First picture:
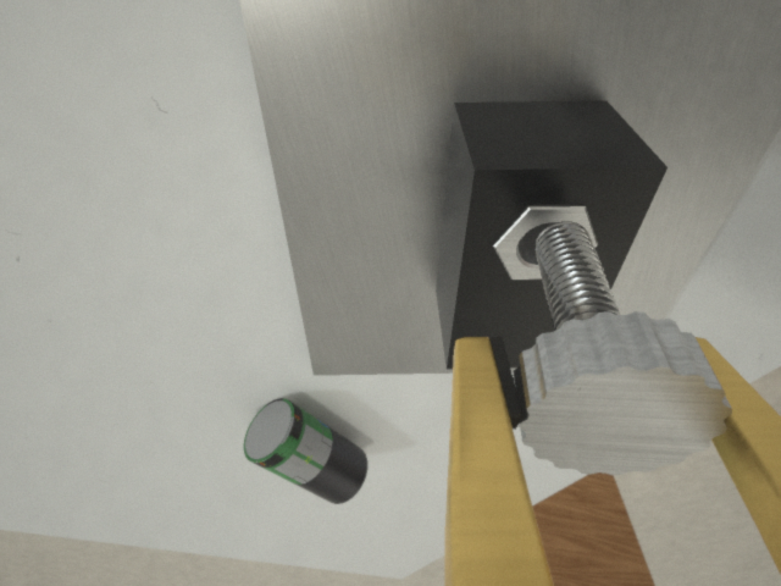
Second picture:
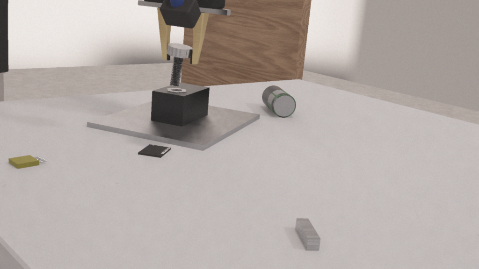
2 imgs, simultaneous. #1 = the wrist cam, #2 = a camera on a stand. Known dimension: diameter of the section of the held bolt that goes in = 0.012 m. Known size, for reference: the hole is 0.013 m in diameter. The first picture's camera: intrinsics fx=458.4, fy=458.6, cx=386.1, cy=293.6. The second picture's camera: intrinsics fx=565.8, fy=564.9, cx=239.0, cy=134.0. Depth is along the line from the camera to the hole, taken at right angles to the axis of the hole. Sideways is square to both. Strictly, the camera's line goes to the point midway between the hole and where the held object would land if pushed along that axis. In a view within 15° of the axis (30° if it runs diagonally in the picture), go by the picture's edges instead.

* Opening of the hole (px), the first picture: [546, 246]
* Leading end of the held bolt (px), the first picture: [561, 242]
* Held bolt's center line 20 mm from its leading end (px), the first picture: [580, 302]
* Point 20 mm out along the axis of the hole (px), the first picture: [571, 304]
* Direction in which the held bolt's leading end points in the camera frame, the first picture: [0.10, -0.67, 0.74]
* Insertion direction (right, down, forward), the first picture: [-0.02, -0.70, 0.72]
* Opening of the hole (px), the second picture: [176, 89]
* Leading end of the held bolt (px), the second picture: [174, 85]
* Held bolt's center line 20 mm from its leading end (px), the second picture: [176, 69]
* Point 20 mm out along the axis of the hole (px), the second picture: [177, 73]
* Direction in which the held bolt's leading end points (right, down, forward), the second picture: [-0.18, 0.92, 0.34]
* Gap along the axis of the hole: 6.2 mm
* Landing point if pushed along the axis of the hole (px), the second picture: [174, 90]
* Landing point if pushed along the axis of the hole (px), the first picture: [553, 226]
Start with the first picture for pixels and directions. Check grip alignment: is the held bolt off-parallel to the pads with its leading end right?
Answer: Yes
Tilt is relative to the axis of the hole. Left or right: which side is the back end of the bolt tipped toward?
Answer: Left
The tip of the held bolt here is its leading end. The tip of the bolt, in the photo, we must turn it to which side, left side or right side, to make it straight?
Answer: left
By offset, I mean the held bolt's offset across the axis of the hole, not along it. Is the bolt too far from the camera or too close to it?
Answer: Too close to the camera, by 5.1 mm.
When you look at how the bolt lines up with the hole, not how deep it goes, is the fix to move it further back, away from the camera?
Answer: Yes
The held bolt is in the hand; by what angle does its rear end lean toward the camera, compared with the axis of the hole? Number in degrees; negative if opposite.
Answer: 5
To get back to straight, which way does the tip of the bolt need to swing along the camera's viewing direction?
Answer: Toward the camera
